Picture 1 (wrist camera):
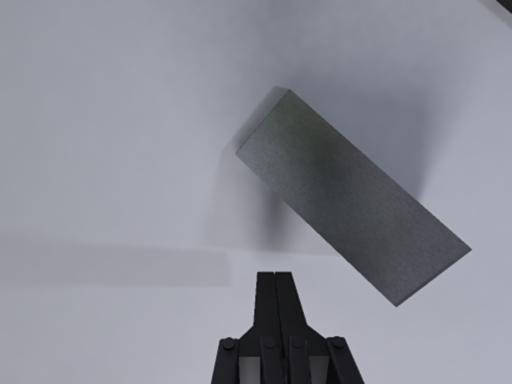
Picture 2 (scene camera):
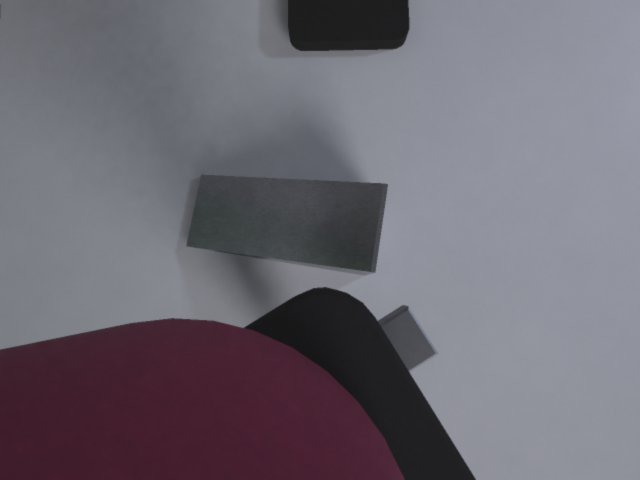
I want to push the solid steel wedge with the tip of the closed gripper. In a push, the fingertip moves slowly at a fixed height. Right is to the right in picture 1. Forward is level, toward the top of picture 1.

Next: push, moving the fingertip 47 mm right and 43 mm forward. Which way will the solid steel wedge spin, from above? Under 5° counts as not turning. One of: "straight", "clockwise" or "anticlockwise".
anticlockwise

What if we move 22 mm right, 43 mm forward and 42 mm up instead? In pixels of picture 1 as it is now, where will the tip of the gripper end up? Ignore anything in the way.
(350, 274)
